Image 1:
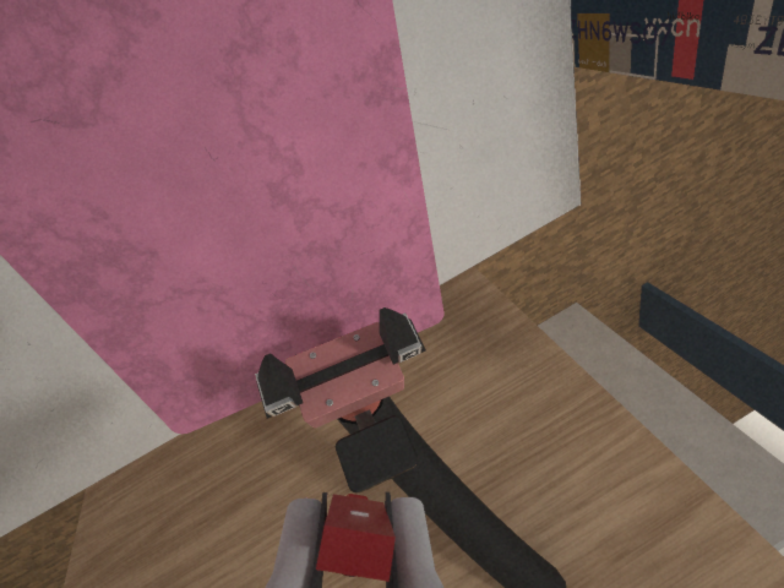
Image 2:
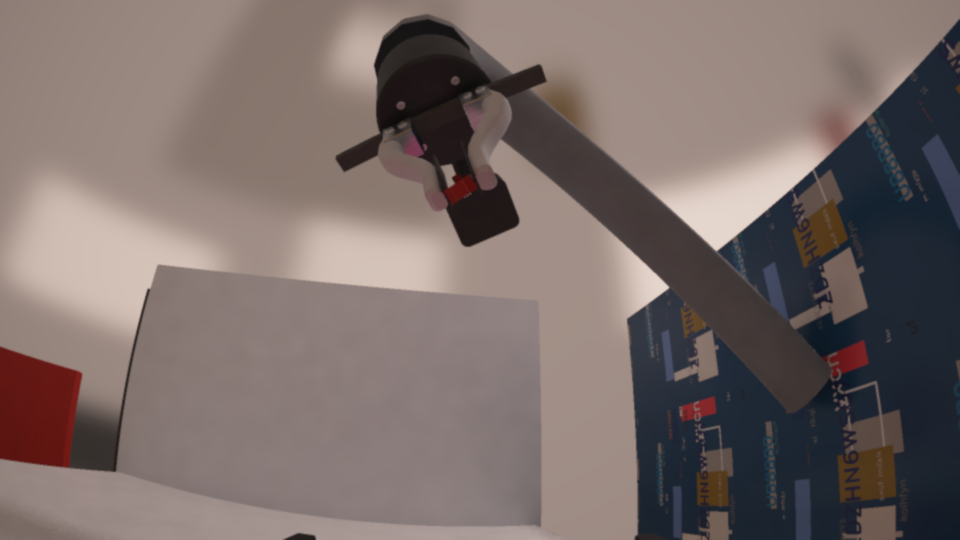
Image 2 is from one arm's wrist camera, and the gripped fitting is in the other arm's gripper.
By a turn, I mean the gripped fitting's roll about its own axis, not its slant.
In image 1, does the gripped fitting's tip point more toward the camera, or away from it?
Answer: away
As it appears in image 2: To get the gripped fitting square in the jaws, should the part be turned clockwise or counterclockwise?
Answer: clockwise
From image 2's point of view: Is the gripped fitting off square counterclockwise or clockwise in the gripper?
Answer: counterclockwise
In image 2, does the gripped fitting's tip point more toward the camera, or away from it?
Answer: toward
